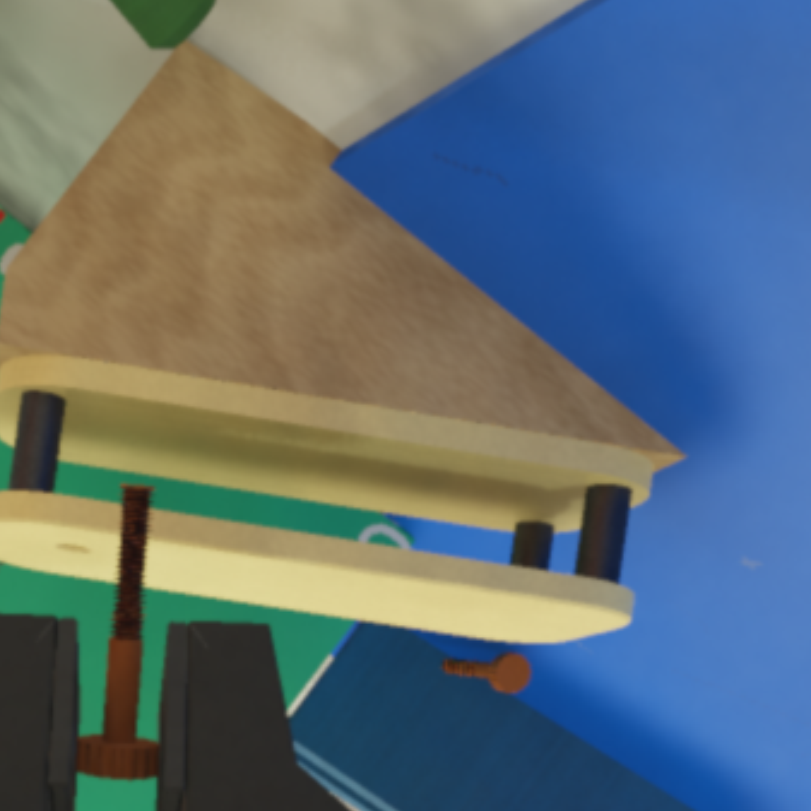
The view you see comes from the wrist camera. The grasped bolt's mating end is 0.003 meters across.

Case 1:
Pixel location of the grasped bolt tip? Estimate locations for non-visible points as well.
(137, 485)
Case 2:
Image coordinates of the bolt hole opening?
(73, 548)
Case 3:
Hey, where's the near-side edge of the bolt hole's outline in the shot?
(73, 545)
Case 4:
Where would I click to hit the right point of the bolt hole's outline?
(89, 550)
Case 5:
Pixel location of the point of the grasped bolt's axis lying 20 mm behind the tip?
(119, 730)
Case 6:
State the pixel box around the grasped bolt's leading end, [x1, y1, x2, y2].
[119, 484, 156, 487]
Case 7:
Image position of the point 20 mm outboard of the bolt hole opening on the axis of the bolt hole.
(49, 720)
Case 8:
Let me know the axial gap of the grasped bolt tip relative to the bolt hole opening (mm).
2.3 mm
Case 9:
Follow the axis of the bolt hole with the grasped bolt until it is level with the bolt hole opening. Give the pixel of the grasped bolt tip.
(141, 457)
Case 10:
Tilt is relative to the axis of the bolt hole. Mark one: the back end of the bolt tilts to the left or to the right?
right
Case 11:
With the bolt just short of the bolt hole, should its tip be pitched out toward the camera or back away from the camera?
Back away from the camera
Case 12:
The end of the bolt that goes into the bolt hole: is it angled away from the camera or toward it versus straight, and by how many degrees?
Toward the camera, 11°
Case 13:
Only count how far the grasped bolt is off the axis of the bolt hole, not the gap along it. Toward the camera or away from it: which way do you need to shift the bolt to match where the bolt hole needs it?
Away
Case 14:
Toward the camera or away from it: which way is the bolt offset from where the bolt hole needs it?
Toward
